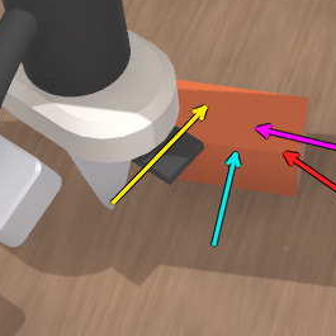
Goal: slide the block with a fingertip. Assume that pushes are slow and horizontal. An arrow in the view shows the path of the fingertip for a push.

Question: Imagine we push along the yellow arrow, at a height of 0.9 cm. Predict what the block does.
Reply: It slides, and turns clockwise by about 55° (seen from above).
